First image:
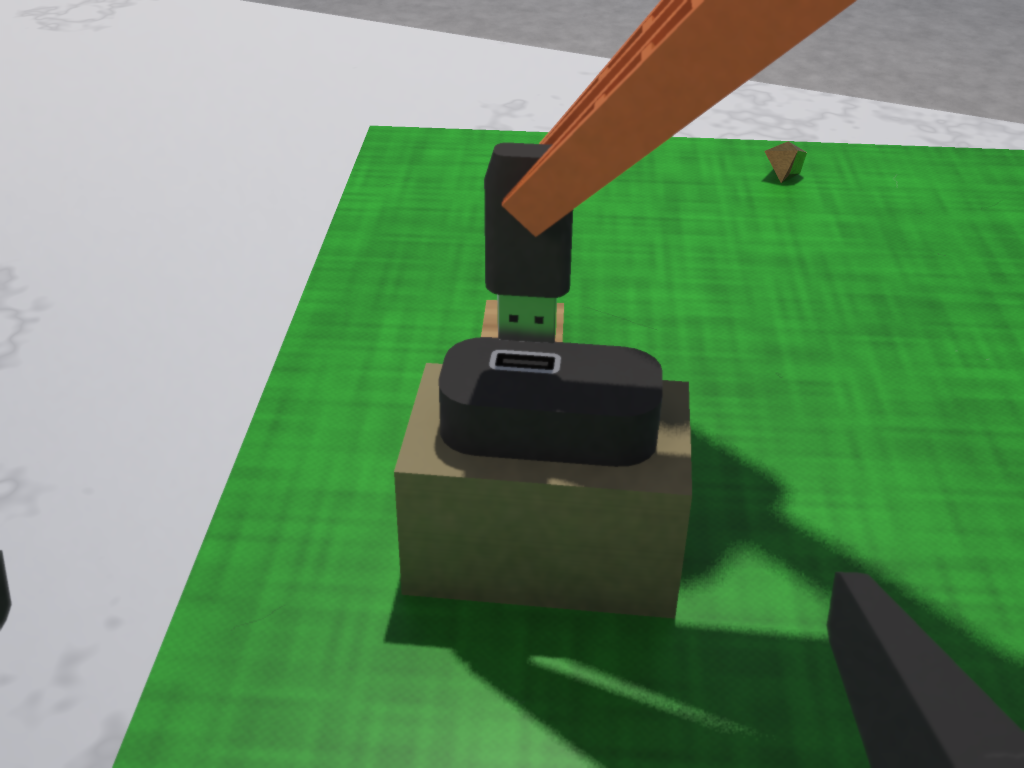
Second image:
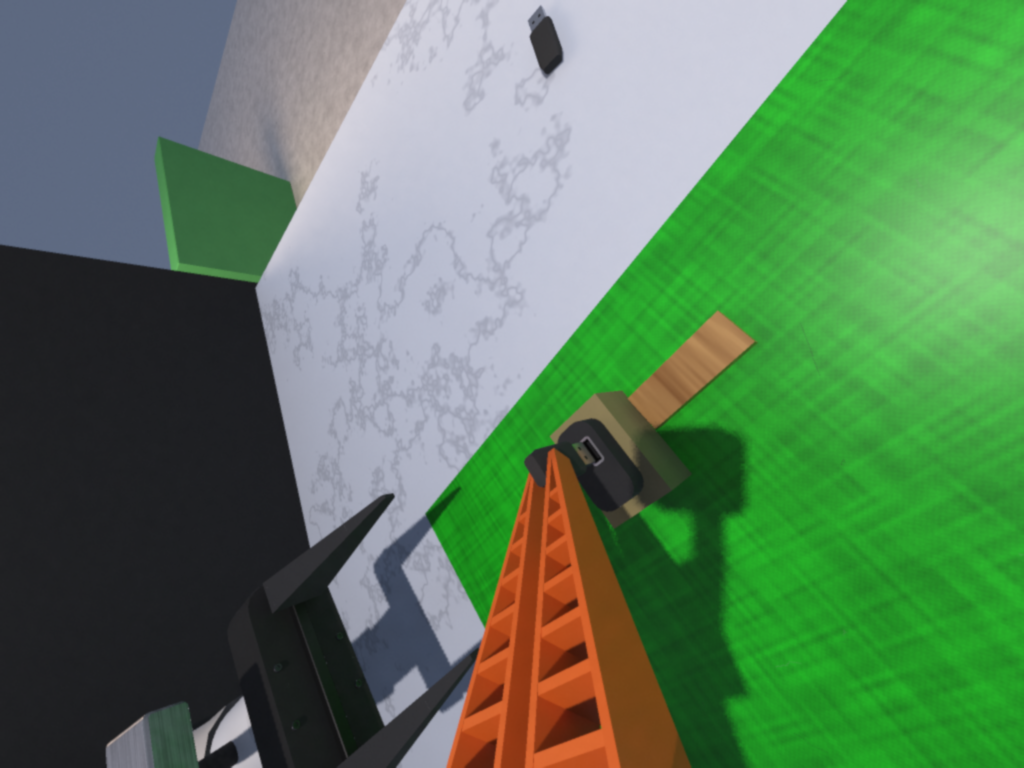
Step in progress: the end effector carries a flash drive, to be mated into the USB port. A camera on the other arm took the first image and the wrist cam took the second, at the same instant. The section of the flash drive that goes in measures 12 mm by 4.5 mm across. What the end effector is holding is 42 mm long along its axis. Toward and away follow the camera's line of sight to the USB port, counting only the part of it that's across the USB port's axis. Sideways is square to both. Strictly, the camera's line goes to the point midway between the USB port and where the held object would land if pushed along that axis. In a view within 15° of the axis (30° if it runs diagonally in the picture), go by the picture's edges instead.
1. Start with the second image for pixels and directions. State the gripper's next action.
It's lined up and straight, so slide it straight in.
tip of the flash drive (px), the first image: [527, 336]
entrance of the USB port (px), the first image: [525, 361]
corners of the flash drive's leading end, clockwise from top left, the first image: [500, 329], [556, 332], [554, 344], [497, 340]
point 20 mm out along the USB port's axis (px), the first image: [527, 280]
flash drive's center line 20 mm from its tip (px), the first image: [528, 253]
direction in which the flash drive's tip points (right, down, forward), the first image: [-0.01, 0.81, 0.58]
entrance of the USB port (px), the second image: [591, 451]
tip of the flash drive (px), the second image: [585, 453]
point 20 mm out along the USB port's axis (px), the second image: [571, 458]
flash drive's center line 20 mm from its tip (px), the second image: [564, 461]
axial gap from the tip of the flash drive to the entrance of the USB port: 6 mm
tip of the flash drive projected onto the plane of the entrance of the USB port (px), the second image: [591, 451]
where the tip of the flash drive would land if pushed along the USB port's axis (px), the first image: [526, 361]
